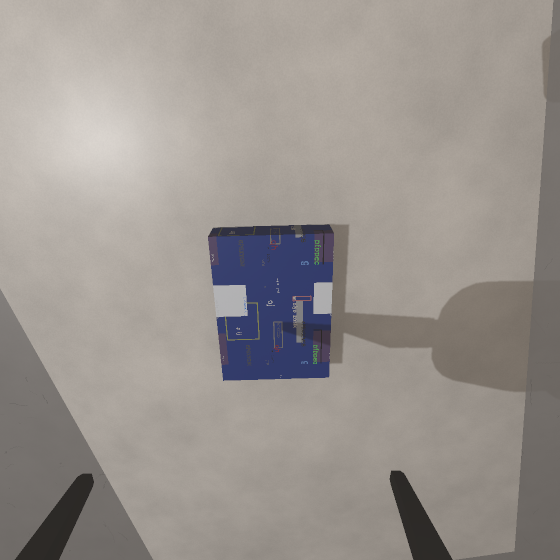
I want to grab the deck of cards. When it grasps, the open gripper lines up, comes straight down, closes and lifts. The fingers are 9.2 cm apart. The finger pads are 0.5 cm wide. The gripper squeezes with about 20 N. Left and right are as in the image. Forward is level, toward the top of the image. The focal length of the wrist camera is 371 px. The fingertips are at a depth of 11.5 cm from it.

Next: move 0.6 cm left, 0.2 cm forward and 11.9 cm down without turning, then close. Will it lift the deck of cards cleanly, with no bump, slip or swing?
No.

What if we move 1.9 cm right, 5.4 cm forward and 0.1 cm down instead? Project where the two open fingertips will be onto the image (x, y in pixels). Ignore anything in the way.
[126, 323] and [488, 322]

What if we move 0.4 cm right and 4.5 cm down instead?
[149, 383] and [368, 381]

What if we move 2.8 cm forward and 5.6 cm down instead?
[139, 311] and [360, 310]

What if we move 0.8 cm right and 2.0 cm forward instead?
[105, 427] and [425, 424]
